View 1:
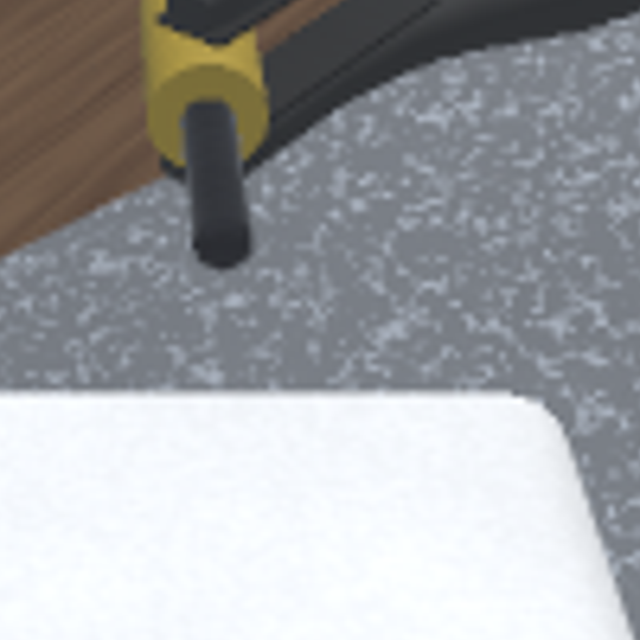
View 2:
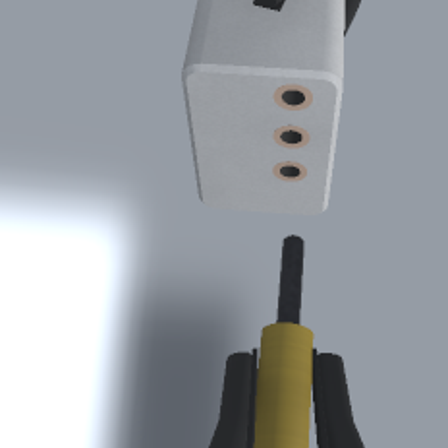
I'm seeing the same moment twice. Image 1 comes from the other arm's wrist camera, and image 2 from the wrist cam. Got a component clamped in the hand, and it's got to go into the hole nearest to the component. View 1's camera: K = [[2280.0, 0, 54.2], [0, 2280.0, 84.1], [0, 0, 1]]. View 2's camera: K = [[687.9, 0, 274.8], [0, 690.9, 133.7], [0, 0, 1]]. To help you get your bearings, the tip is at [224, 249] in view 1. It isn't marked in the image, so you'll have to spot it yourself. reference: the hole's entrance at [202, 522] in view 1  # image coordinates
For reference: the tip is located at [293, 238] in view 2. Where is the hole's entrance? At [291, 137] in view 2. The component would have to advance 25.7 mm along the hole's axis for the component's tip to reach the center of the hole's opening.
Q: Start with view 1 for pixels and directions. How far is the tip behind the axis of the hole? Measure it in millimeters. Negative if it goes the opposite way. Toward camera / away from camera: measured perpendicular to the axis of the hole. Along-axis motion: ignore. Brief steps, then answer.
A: View 1: tip at [224, 249], hole at [202, 522]
View 2: tip at [293, 238], hole at [291, 137]
Let g be the gap along the axis, d the offset away from view 1's camera, and s the offset to the right in view 1
s ≈ 3.1 mm
In view 1 it looks 17.3 mm out along the axis: 0.62 g - 0.78 d + 0.01 s = 17.3
In view 2 it looks 1.9 mm across the axis (right is positive): -0.99 d + 0.1 s = 1.9
Solving: g = 25.8 mm, d = -1.6 mm
So: -1.6
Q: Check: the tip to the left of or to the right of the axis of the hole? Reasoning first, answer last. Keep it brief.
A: Tip at [224, 249], hole at [202, 522]
Gap along the axis ≈ 25.7 mm
Pushed straight in, it lands at [254, 494]
Its miss has a component of 55.4 px to the right
Scale that way ≈ 18.14 px/mm
Offset = 55.4 / 18.14 = 3.1 mm
So: Right
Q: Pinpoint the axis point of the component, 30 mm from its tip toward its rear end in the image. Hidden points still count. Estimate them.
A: [198, 44]
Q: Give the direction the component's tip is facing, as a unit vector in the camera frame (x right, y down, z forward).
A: [0.00, 0.46, -0.89]
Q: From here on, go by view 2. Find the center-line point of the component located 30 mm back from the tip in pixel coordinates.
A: [282, 406]
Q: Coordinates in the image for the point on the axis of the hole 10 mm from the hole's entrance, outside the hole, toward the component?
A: [288, 176]
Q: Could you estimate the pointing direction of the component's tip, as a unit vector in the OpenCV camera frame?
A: [0.08, -0.79, 0.61]
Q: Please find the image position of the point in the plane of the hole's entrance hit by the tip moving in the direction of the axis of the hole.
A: [301, 129]
